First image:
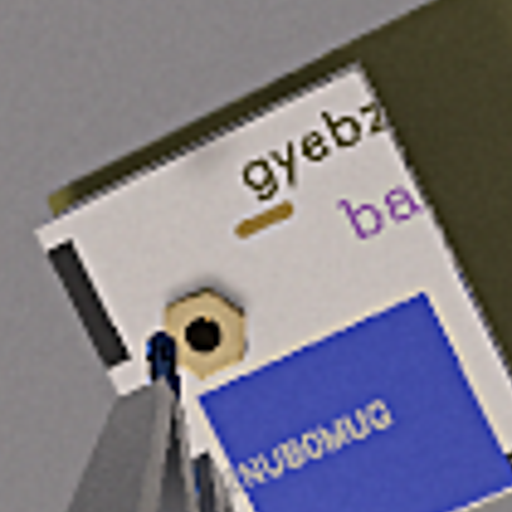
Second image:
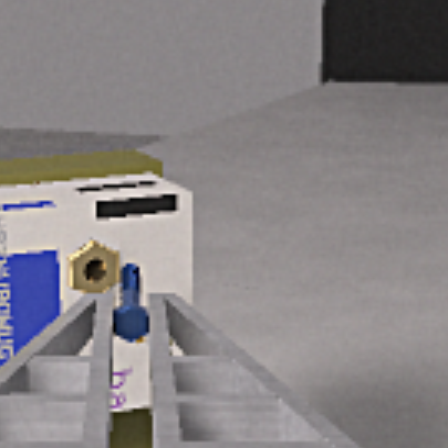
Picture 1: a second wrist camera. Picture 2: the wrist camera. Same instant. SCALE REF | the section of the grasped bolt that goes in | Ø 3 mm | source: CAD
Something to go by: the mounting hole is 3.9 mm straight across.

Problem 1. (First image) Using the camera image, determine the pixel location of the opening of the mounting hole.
(203, 335)

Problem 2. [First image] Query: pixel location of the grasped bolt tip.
(161, 344)

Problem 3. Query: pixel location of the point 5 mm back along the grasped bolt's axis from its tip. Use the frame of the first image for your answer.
(163, 370)

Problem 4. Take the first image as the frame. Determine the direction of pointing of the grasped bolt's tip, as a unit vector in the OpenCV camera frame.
[0.00, -0.44, 0.90]

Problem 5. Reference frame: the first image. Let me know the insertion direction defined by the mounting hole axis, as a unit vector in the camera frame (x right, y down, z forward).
[0.16, -0.15, 0.98]

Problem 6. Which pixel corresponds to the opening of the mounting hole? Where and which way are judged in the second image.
(95, 270)

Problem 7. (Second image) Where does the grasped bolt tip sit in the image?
(130, 272)

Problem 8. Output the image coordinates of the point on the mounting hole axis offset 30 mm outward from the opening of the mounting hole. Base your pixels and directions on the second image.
(161, 324)

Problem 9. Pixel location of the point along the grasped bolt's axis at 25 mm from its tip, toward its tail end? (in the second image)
(130, 324)

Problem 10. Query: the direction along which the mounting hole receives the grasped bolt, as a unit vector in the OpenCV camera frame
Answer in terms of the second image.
[-0.32, -0.27, 0.91]

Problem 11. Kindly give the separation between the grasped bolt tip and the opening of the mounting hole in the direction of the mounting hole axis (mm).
10.3 mm

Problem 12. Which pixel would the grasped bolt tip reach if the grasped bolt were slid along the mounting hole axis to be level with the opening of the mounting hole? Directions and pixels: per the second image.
(109, 256)

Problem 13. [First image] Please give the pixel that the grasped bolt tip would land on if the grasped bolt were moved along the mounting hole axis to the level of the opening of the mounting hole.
(174, 322)

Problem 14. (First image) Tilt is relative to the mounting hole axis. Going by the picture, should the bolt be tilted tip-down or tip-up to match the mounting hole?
tip-down

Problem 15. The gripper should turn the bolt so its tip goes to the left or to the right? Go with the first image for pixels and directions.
So the tip goes to the right.
